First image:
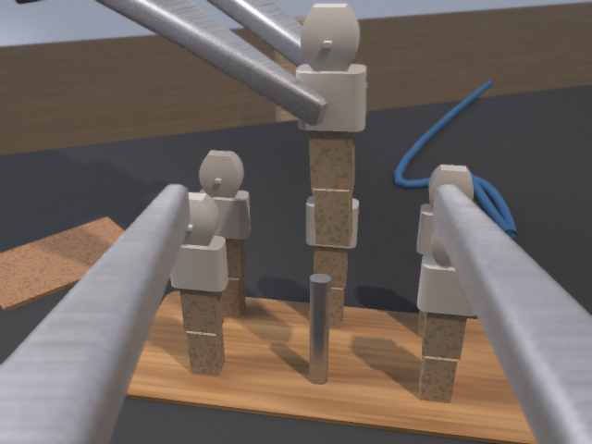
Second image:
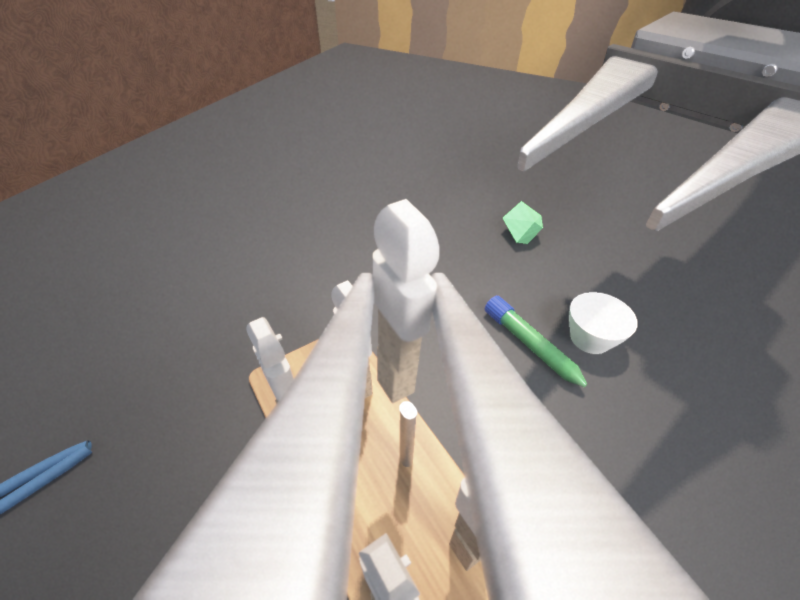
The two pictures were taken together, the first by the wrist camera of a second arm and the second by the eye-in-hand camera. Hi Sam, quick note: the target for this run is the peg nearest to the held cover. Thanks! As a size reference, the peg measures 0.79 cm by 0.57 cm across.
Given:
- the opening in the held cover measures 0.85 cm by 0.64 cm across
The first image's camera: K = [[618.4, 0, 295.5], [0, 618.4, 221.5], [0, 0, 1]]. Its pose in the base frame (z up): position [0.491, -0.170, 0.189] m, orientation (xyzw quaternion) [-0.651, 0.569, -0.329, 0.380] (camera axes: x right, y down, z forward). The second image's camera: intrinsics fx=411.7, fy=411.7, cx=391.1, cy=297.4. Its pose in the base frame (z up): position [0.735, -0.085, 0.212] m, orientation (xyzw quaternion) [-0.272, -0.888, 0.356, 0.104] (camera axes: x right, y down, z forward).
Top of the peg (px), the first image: [320, 278]
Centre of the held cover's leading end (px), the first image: [334, 238]
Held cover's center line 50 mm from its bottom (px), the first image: [331, 108]
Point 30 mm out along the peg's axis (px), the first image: [321, 208]
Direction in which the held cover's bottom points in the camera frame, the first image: [0.05, 0.86, 0.51]
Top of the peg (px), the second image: [408, 409]
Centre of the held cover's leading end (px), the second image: [395, 385]
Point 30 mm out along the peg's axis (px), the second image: [409, 369]
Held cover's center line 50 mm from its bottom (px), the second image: [401, 301]
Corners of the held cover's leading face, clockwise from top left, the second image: [376, 379], [398, 368], [415, 392], [392, 404]
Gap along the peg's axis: 16.0 mm
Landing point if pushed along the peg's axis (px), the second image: [395, 406]
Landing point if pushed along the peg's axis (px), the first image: [332, 274]

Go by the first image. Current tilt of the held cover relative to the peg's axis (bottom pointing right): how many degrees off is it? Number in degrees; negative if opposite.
2

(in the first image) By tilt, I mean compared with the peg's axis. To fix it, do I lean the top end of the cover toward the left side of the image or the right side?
Right side

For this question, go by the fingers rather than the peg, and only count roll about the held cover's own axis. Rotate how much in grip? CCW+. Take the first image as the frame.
-31°

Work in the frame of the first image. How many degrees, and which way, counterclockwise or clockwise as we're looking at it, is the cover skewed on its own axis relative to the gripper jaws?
31 degrees counterclockwise

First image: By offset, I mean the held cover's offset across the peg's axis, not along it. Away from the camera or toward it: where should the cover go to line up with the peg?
Toward it

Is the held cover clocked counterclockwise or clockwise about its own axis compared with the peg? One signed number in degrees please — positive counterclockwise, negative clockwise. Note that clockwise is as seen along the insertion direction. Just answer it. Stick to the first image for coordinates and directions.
-2

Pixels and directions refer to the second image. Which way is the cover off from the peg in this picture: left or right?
left

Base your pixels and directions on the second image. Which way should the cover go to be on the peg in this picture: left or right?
right
